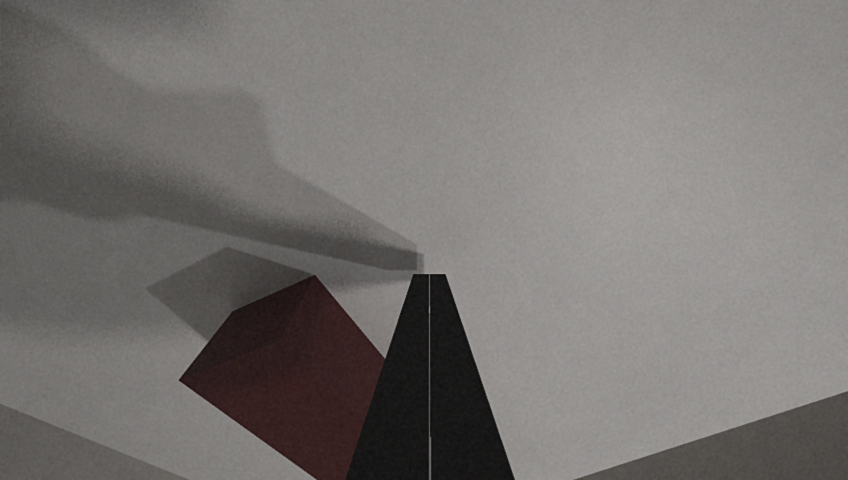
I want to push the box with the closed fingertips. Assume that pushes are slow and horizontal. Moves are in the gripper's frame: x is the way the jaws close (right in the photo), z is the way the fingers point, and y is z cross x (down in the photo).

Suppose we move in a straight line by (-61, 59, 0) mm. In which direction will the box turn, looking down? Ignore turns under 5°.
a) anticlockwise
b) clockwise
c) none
a

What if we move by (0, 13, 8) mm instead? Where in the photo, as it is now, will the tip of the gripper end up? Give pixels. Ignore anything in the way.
(429, 296)

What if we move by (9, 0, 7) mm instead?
(451, 273)

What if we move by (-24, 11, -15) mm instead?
(364, 335)
